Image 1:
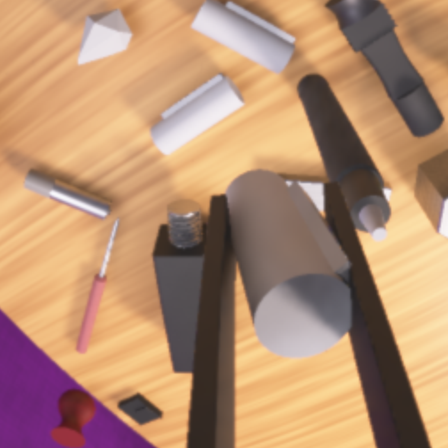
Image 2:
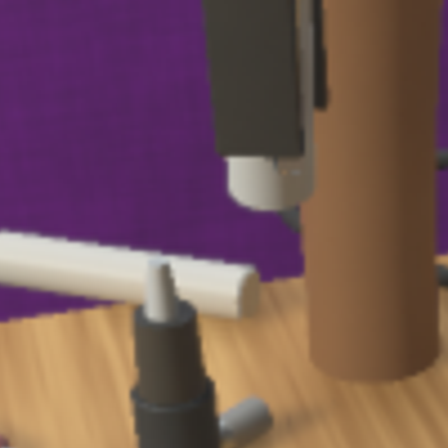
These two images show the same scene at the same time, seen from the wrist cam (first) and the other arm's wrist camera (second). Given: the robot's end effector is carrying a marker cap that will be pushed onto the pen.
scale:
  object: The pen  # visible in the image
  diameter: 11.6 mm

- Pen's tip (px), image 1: (379, 234)
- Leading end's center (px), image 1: (257, 201)
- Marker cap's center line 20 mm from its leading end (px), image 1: (275, 246)
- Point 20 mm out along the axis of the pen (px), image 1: (402, 288)
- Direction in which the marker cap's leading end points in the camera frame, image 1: [-0.19, -0.38, 0.91]
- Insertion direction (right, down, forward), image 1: [-0.05, -0.46, 0.89]
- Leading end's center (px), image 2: (272, 187)
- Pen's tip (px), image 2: (157, 261)
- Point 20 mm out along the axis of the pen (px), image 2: (143, 143)
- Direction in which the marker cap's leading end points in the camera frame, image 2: [-0.03, 0.75, 0.66]
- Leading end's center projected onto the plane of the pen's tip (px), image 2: (272, 194)
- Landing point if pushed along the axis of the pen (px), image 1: (257, 198)
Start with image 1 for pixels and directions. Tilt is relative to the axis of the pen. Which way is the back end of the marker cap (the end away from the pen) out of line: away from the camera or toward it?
Toward it
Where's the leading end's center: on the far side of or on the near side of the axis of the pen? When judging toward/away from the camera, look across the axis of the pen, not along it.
Near side
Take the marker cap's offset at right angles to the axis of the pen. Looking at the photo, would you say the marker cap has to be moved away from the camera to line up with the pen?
Yes
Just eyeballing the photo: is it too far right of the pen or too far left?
It's too far left.
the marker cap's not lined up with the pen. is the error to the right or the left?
to the left
